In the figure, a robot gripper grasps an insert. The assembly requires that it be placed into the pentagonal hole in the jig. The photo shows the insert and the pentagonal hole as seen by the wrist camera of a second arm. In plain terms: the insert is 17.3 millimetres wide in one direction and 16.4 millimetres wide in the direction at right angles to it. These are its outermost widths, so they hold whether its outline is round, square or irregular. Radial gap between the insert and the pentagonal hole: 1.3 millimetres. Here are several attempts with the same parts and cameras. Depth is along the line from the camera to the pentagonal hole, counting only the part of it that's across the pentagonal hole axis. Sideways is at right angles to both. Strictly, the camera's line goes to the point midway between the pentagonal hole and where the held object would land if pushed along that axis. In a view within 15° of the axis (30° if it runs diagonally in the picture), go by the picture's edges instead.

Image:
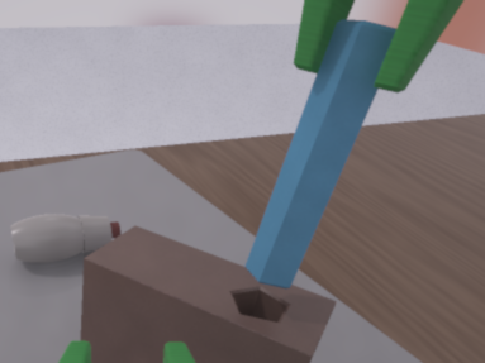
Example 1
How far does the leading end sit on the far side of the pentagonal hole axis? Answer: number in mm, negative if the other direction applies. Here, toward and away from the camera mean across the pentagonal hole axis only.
+1.0

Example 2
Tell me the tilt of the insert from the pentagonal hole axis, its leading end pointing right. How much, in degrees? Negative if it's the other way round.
-3.4

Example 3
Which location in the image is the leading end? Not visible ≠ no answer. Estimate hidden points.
(269, 277)

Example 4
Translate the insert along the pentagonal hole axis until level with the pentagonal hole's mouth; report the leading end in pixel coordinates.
(260, 301)

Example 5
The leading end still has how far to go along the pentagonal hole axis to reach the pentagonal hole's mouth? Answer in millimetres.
10.5 mm

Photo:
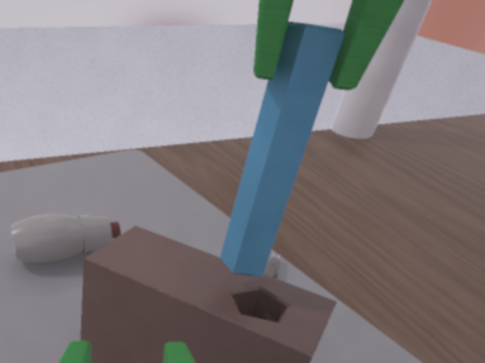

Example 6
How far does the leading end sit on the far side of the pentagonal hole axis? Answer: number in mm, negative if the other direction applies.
+7.6

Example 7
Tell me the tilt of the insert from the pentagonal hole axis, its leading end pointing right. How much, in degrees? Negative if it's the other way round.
-0.6

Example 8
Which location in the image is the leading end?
(243, 267)

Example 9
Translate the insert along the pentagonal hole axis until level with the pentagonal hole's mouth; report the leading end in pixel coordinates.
(237, 285)

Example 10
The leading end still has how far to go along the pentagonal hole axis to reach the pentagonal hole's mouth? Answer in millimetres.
8.1 mm

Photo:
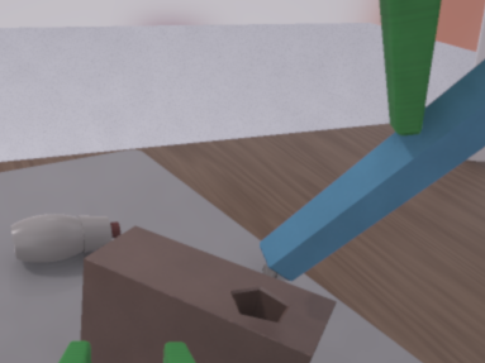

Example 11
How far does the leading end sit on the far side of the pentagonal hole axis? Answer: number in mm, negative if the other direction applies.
+5.2

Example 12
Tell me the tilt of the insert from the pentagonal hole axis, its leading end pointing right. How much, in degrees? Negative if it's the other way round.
-31.6

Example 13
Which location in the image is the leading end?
(275, 261)

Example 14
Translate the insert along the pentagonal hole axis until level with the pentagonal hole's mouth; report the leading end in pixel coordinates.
(263, 296)

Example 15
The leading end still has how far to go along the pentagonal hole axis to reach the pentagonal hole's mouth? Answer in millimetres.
15.0 mm
